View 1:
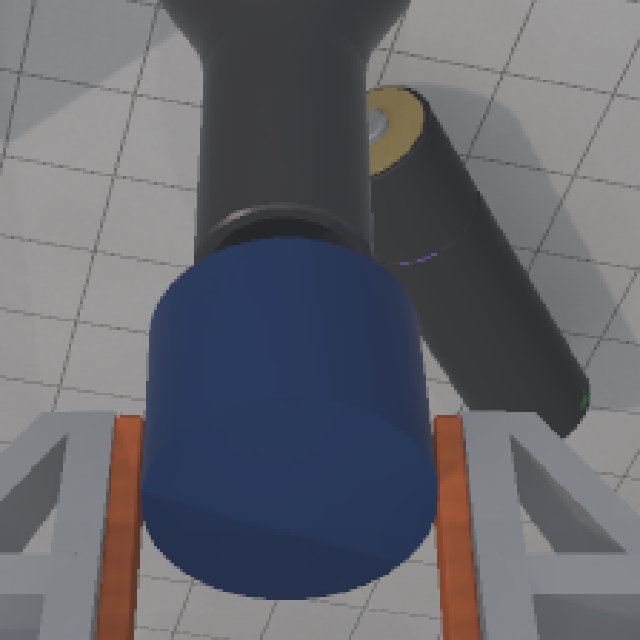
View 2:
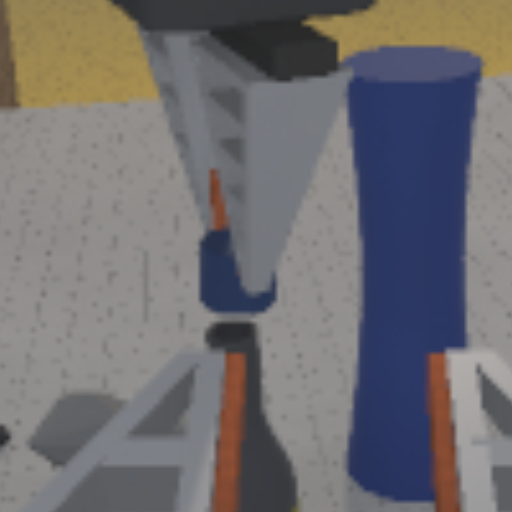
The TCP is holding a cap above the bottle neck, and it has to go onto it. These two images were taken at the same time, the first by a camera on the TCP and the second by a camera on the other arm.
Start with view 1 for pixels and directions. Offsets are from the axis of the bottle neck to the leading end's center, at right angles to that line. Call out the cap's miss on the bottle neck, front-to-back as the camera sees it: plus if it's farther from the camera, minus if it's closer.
-1.6 mm
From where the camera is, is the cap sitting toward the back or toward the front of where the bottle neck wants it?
front
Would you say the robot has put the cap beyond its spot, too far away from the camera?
No
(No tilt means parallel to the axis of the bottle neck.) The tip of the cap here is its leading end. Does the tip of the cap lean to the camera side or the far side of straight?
It leans to the far side, by 5°.
